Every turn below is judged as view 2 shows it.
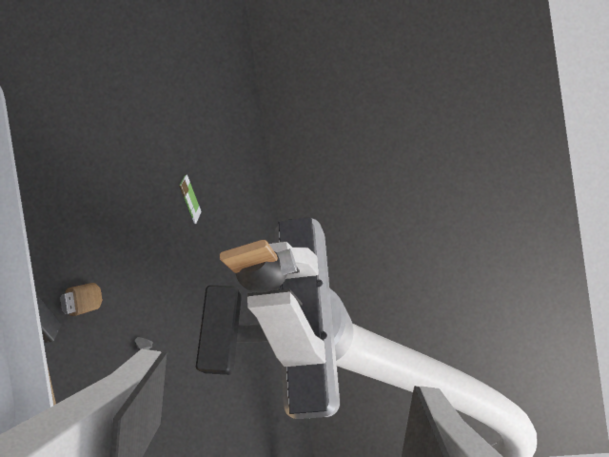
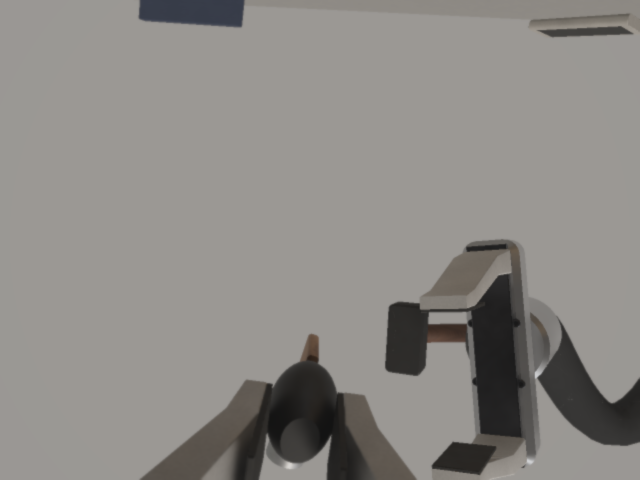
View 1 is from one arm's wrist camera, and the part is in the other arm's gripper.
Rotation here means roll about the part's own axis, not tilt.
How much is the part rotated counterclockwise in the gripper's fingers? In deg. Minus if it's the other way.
-10
